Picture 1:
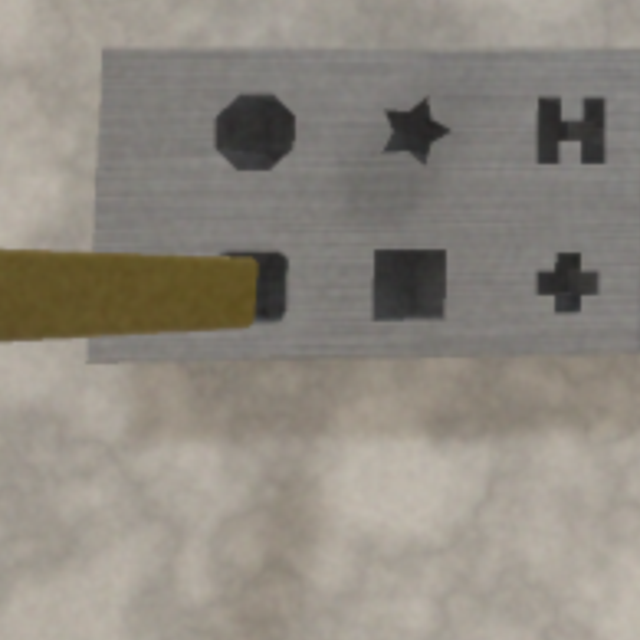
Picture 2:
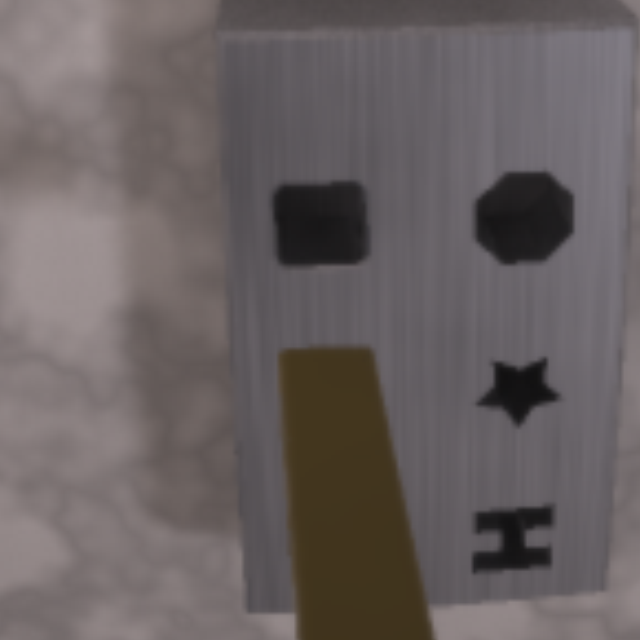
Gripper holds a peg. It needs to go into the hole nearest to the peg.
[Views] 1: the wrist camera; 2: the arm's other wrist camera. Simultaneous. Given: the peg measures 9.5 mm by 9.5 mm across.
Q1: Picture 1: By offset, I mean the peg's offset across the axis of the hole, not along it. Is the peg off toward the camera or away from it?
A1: toward
